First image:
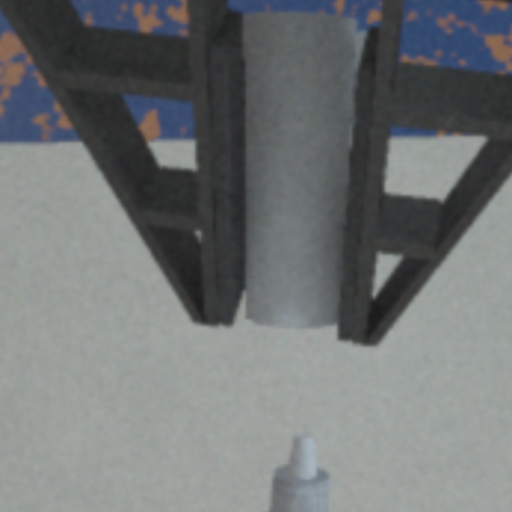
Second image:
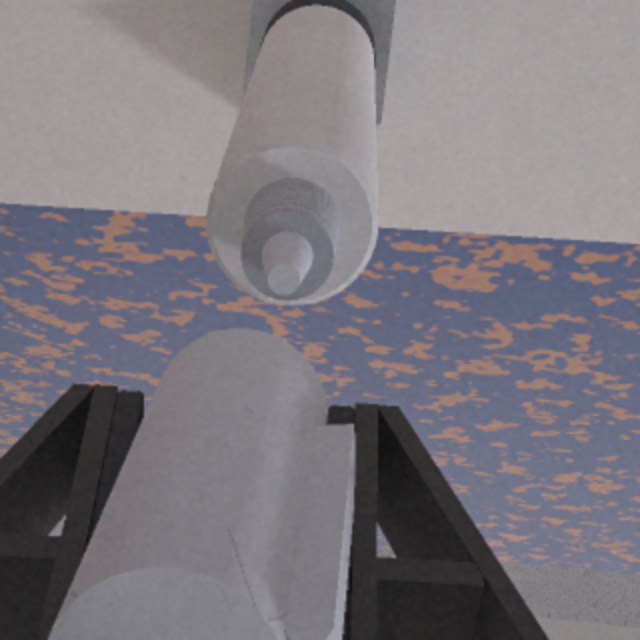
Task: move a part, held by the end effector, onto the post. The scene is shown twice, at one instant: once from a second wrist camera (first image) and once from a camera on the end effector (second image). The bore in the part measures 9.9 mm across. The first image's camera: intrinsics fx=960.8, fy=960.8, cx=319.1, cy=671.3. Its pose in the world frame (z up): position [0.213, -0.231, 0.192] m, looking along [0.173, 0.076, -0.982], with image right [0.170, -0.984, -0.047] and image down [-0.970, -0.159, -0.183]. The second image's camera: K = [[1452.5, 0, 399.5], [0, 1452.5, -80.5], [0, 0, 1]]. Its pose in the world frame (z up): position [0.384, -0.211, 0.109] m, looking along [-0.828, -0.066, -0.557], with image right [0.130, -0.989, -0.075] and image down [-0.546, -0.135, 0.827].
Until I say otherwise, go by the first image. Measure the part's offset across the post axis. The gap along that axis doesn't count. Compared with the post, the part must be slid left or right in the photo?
Right

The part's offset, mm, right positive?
-2 mm

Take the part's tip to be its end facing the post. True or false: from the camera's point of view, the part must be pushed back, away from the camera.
True

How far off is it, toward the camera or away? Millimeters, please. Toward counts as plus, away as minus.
+4 mm

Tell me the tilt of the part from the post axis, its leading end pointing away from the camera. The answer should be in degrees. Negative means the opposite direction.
-2
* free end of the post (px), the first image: (304, 435)
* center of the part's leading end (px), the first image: (294, 320)
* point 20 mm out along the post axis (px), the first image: (314, 281)
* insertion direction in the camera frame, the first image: [-0.07, 0.86, 0.51]
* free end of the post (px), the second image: (283, 279)
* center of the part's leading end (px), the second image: (241, 411)
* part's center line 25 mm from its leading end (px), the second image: (185, 608)
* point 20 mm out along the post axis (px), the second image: (267, 386)
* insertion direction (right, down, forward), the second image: [-0.02, -0.12, 0.99]
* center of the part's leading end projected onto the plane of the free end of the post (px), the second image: (257, 323)
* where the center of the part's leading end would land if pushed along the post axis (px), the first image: (287, 442)
